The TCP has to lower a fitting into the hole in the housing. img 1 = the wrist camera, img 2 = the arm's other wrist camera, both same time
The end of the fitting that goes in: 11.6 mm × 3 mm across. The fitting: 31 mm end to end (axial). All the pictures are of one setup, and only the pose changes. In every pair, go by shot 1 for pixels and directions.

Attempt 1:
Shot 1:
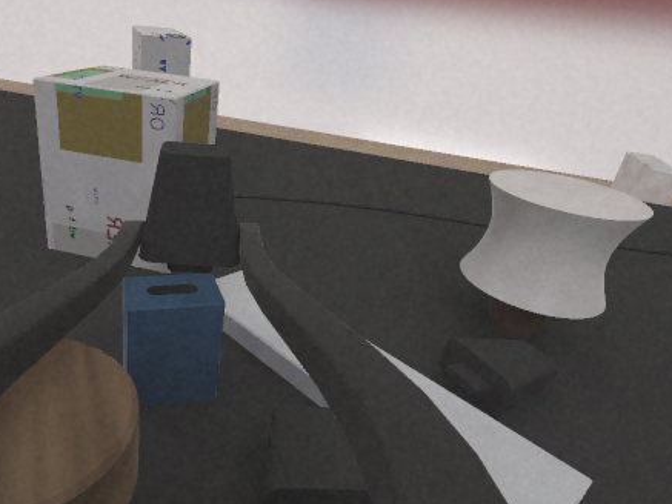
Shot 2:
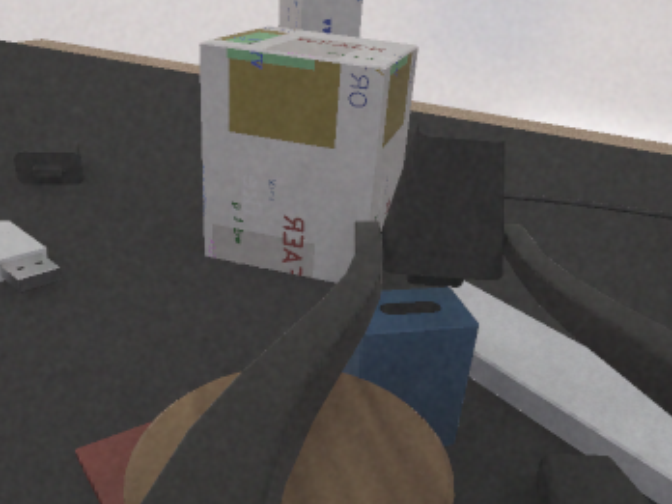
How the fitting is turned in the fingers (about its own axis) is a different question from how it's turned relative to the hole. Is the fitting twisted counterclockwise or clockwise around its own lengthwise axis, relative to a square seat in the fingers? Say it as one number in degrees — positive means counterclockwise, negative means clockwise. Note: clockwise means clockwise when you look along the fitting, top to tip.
0
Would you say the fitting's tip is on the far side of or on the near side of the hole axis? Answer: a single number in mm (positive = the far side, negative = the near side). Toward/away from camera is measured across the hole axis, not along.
0.2
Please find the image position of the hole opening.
(172, 289)

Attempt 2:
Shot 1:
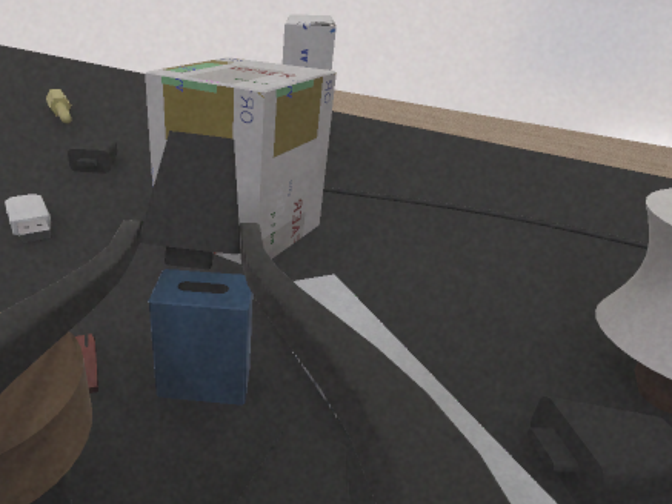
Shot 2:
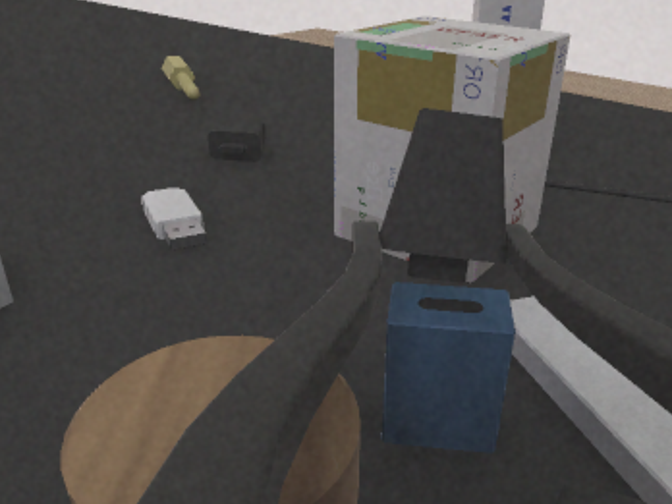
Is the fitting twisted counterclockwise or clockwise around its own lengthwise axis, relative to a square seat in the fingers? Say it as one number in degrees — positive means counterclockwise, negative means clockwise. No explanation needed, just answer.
1
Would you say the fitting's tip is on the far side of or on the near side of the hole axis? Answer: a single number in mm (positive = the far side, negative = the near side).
-0.7
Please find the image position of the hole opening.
(203, 287)

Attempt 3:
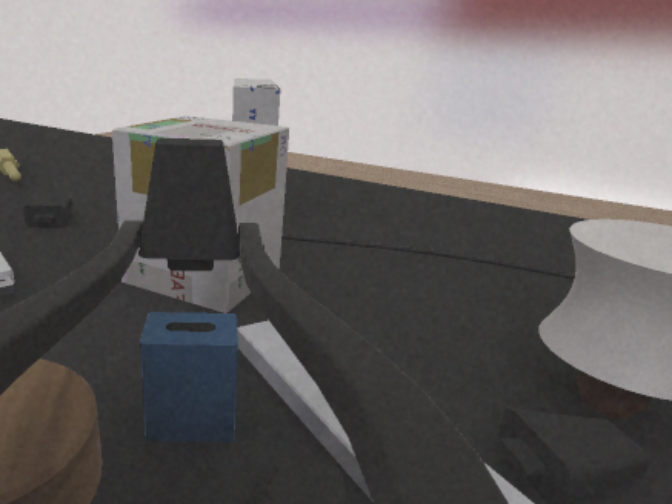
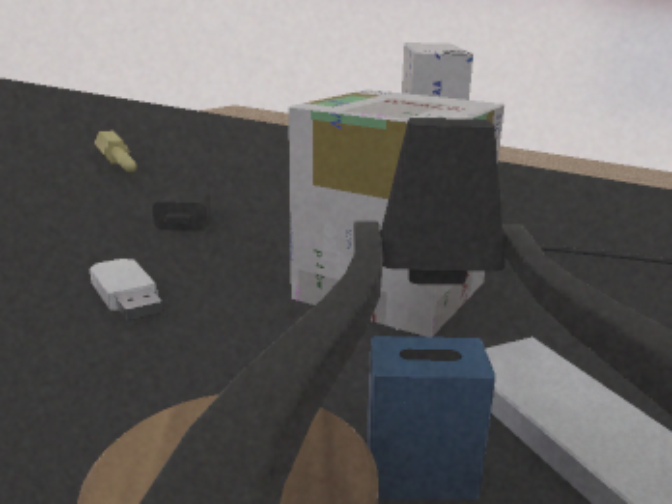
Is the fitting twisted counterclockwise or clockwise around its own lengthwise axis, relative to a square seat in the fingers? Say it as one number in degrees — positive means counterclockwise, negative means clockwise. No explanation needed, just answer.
0
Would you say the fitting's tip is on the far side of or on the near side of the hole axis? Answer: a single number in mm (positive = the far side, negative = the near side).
0.0
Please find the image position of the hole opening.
(190, 326)

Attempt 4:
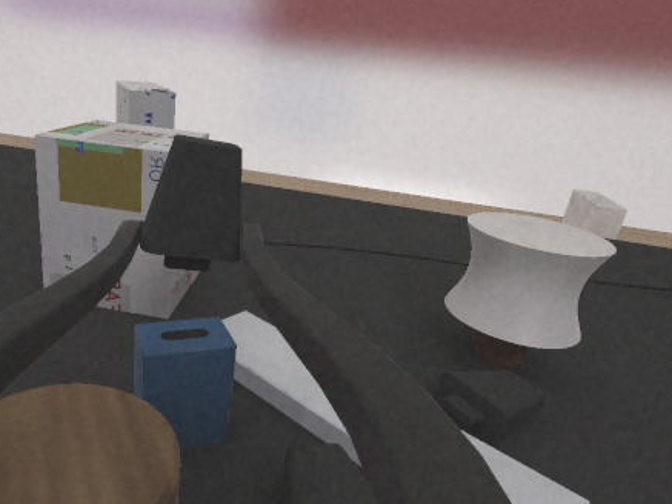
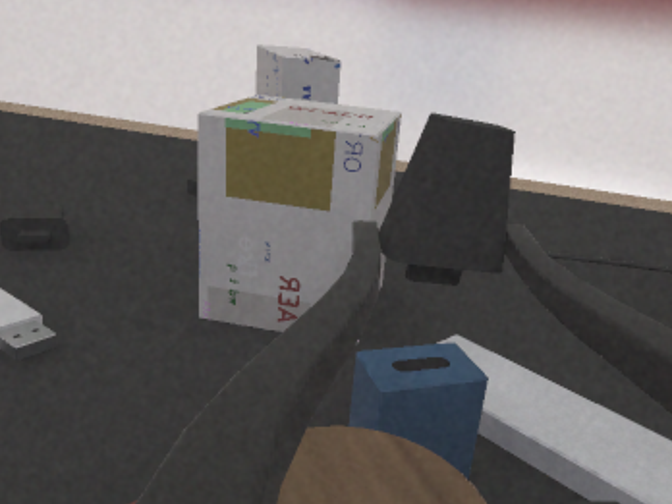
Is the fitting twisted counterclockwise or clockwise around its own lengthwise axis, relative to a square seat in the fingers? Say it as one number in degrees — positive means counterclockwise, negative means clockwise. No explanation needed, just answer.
13
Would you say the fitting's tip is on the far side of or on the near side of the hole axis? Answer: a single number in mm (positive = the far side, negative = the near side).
-1.6
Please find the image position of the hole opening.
(184, 334)

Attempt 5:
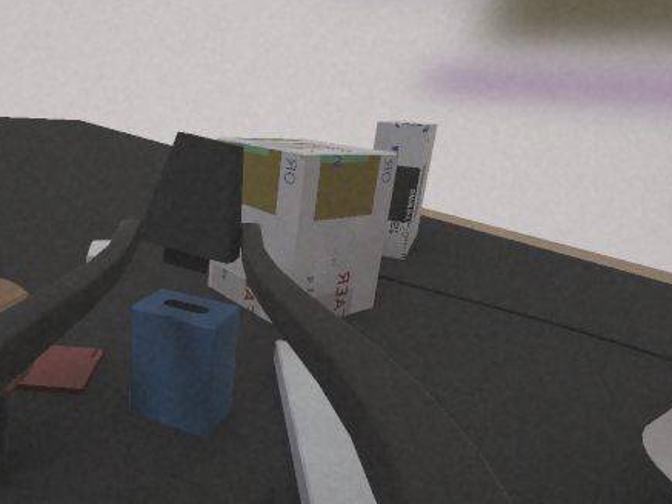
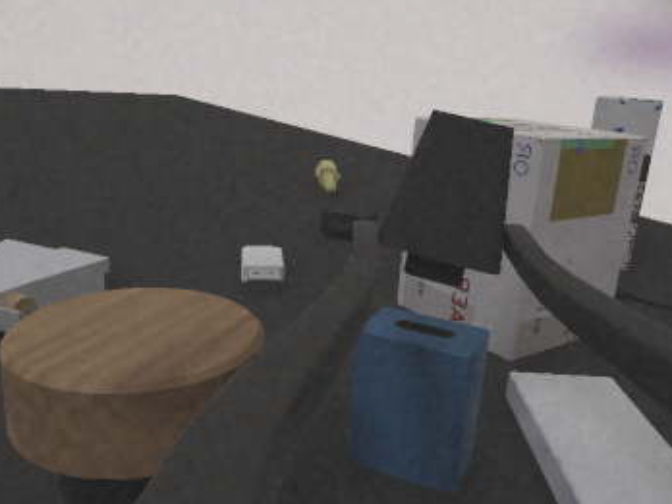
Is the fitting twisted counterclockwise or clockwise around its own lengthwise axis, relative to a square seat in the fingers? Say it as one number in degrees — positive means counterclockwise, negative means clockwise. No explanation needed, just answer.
-14
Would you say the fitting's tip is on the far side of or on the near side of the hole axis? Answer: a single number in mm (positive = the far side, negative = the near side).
-4.3
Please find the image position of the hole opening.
(186, 306)

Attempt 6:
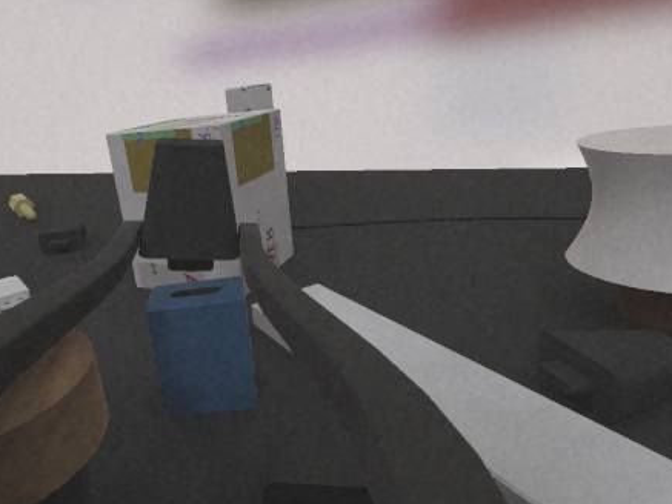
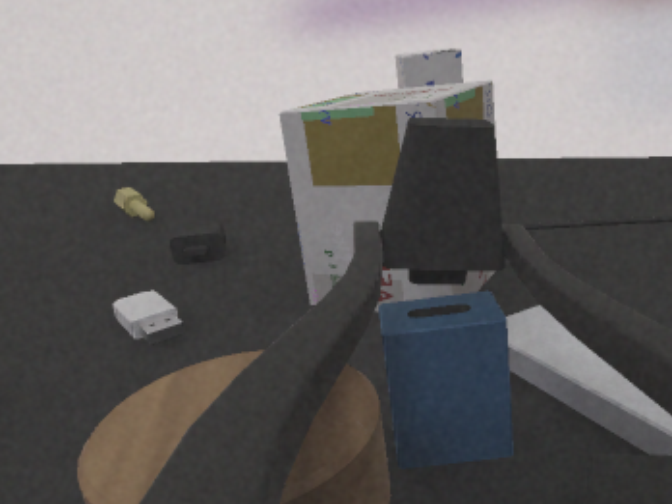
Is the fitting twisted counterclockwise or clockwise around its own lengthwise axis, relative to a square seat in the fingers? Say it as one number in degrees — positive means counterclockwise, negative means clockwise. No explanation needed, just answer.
0
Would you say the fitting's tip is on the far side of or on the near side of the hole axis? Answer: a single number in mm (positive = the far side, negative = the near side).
-1.8
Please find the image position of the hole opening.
(195, 291)
